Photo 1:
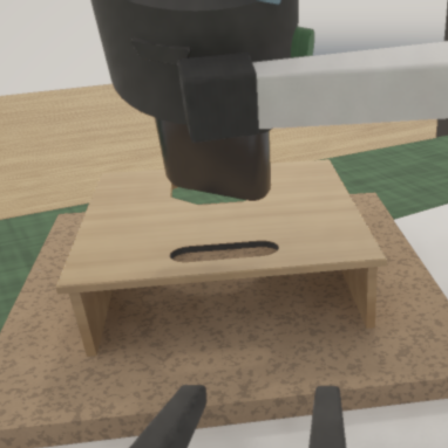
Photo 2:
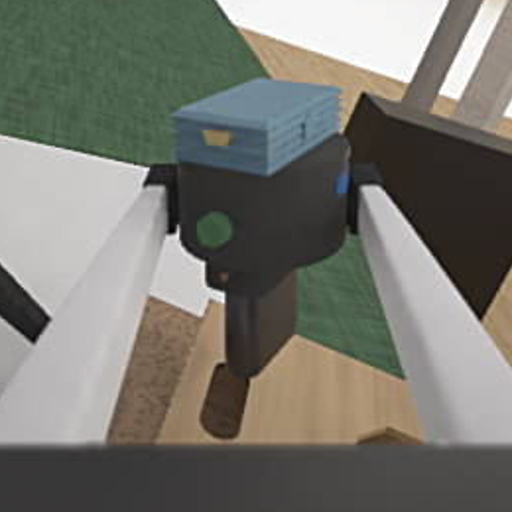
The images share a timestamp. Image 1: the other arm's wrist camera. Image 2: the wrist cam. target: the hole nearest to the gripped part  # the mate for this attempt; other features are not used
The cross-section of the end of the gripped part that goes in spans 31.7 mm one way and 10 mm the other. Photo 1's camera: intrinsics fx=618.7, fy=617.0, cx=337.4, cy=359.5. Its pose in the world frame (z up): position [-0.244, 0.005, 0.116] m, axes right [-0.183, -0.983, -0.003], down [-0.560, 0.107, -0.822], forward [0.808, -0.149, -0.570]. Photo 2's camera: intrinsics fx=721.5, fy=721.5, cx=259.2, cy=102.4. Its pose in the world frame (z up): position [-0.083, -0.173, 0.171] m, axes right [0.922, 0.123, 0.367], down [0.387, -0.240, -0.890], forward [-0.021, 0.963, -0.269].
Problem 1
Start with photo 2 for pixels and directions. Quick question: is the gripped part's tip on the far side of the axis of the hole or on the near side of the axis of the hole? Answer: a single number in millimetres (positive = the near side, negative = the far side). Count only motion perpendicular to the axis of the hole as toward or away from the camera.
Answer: 0.0

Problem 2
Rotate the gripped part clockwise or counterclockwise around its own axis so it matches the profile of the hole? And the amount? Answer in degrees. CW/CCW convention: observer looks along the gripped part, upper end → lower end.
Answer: 21° counterclockwise

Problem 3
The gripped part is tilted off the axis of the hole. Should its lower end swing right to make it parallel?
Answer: no

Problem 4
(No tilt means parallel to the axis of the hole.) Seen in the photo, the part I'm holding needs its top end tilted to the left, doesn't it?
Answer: No

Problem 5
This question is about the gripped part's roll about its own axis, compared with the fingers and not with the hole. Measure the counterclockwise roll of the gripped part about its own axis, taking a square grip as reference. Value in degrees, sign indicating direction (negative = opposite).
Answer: -28

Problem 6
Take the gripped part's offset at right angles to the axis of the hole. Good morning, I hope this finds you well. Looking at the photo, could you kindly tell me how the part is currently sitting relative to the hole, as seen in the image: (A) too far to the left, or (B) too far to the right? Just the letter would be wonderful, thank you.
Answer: B

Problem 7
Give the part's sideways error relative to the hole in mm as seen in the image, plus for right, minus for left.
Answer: +3.6 mm
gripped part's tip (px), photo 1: (218, 183)
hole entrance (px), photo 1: (224, 251)
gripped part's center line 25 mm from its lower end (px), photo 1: (210, 108)
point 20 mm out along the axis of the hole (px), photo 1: (217, 187)
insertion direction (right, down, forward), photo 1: [0.00, 0.82, 0.57]
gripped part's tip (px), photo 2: (262, 349)
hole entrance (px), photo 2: (226, 398)
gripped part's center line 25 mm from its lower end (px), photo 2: (262, 268)
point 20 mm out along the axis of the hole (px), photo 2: (251, 343)
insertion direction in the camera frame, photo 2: [-0.37, 0.89, 0.27]
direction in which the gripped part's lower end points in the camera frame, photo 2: [0.00, 0.97, 0.24]
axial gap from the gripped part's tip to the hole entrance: 20.0 mm
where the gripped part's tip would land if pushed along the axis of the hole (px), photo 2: (237, 404)
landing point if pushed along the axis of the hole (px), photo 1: (225, 246)
